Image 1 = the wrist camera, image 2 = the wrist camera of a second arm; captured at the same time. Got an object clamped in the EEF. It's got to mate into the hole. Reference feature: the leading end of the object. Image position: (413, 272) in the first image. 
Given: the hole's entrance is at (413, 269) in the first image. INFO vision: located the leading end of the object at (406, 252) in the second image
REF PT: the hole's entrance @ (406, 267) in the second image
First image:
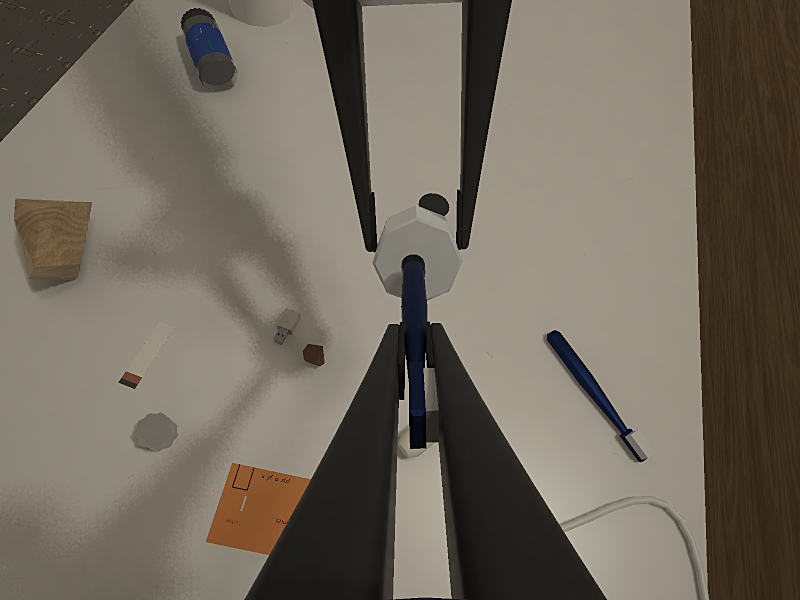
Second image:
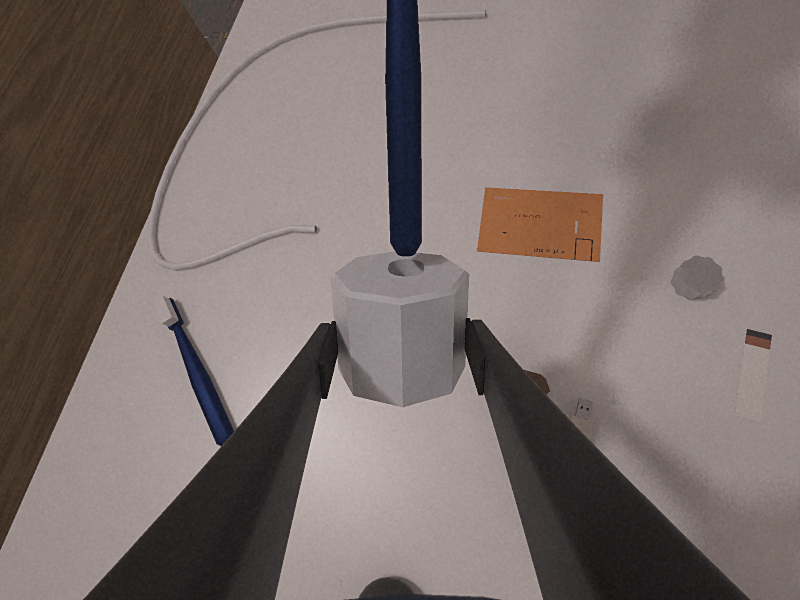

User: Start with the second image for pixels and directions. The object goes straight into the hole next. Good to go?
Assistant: Yes. It's lined up and straight, so slide it straight in.
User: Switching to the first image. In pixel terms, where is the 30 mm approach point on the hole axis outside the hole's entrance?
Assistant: (413, 289)
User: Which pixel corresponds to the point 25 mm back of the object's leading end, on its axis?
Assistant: (413, 289)
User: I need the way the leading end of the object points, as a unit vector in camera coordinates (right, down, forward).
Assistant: [0.02, -0.35, 0.94]
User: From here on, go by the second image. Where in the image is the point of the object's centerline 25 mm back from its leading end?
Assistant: (404, 174)
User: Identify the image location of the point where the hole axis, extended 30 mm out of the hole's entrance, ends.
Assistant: (404, 175)
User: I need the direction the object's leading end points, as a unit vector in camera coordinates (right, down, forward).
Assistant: [0.02, 0.91, 0.42]
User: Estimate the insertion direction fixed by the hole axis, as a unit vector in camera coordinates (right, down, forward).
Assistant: [0.02, 0.91, 0.42]
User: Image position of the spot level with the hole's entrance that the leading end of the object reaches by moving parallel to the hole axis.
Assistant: (406, 267)
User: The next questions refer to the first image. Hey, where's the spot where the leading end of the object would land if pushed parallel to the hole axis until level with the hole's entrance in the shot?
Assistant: (413, 269)
